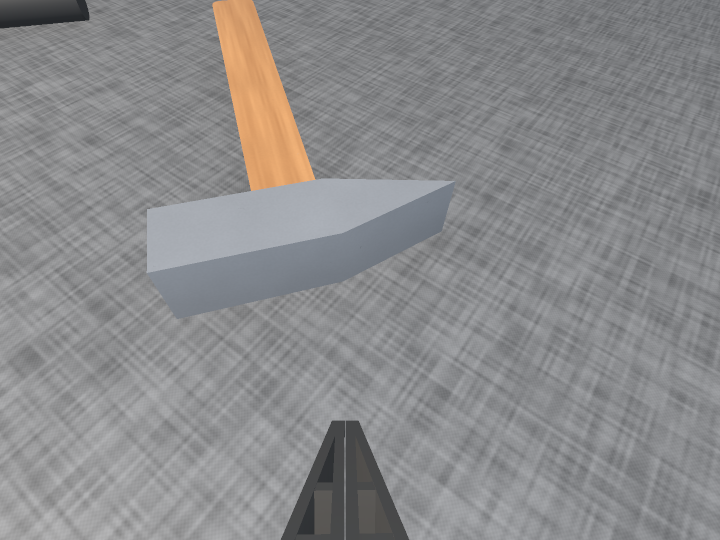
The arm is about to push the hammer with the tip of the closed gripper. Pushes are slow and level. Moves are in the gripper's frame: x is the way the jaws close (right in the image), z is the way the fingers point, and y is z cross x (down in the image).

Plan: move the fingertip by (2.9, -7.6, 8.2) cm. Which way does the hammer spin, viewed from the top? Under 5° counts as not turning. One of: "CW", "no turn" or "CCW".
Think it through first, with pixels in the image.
The push goes from (345, 446) to (421, 139).
In the image, it goes mostly up.
The center of mass is at (282, 220). Projected to the push's height, it's at (279, 203).
The push's line passes right of the center of mass.
Pushing up, right of the center of mass, turns it counterclockwise.
Answer: CCW
